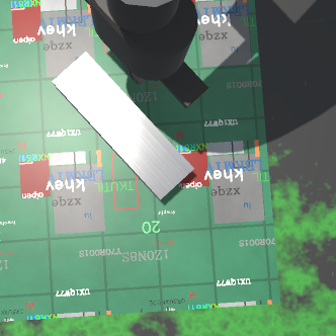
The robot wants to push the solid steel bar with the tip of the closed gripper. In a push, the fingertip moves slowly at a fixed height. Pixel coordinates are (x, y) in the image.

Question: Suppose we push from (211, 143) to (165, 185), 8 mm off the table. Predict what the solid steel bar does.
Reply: It slides, and turns clockwise by about 20° (seen from above).
